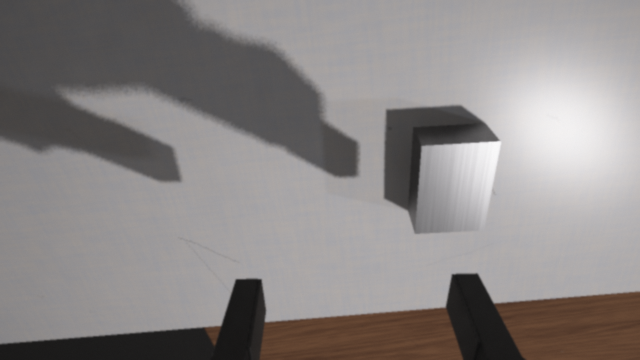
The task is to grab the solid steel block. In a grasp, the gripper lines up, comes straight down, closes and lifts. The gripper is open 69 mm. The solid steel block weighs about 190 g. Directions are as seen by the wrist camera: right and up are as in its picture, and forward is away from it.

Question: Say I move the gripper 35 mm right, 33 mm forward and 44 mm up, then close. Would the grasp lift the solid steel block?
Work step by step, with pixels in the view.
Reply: Open fingertips: (350, 177) and (503, 173)
Their height above the table: 5 mm
Way in: clear.
The fingers overlap it by 13 mm from their tips.
Width at the pads: 30 mm
Once gripped, the pads press on it head-on.
Weight: about 190 g
Center of mass: (449, 180), 0 mm horizontally from the middle of where it's gripped
The pads can hold that.
Answer: Yes
